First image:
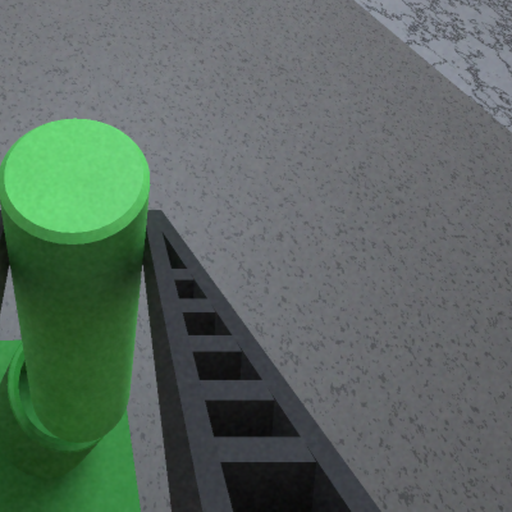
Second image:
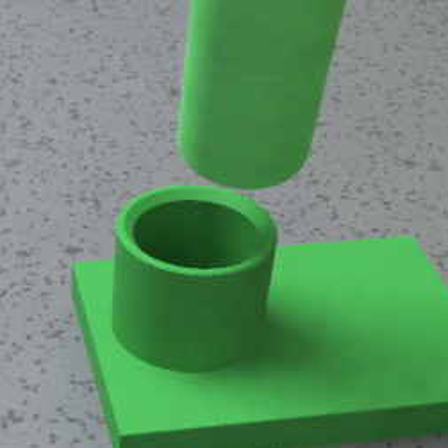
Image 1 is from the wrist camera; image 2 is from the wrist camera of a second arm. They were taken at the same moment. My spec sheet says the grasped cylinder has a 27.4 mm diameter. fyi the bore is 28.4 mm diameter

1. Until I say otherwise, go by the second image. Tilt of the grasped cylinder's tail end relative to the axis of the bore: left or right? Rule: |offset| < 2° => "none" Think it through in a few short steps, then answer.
Leading end at (242, 145)
30 mm back along its center line: (263, 26)
If it were straight, that would be at (261, 2)
The difference has a component of 3.6 px right
At about 5.37 px/mm, that's 3.6 / 5.37 = 0.7 mm
Its tail end leans asin(0.7 / 30) = 1° that way, so its leading end points left
Answer: none
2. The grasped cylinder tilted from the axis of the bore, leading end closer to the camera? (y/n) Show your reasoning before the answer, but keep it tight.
If it were straight, the grasped cylinder would be seen about 62° from end-on
It's seen about 46° from end-on
Its tail end leans 62 - 46 = 16° closer to the camera, so its leading end points farther from the camera
Answer: no
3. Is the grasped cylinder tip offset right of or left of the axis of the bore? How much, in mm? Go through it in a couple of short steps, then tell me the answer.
Leading end at (242, 145), bore at (197, 226)
Gap along the axis ≈ 20.2 mm
Pushed straight in, it lands at (231, 227)
Its miss has a component of 34.4 px right
Scale that way ≈ 4.54 px/mm
Offset = 34.4 / 4.54 = 7.6 mm
Answer: 7.6 mm right
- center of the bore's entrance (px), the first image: (65, 382)
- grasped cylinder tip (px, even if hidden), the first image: (80, 386)
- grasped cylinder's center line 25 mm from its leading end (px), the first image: (79, 344)
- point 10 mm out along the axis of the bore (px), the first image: (73, 370)
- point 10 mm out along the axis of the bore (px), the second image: (201, 186)
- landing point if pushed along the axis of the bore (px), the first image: (62, 410)
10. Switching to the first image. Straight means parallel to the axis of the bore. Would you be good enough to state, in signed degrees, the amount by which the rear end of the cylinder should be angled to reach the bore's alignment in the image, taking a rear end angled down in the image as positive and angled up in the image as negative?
+2°
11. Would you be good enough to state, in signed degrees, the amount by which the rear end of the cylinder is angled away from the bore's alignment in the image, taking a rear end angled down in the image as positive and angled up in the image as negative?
-2°
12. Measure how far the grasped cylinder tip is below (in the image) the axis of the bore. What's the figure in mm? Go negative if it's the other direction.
7.6
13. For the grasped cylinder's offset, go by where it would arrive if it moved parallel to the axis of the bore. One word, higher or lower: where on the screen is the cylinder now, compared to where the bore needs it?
lower
